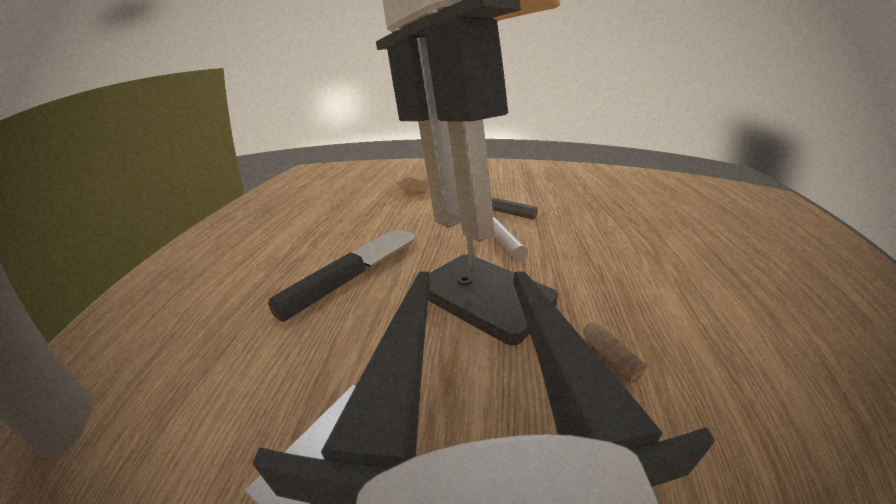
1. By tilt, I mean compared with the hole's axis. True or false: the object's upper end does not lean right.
true
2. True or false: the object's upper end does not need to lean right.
false
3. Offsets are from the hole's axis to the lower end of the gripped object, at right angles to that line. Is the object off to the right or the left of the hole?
It's off to the right.
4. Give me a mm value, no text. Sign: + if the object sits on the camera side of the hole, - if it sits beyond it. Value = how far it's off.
2.8
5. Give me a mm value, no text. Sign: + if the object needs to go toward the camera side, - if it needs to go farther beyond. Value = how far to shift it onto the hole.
-2.8
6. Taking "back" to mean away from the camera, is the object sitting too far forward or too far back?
too far forward
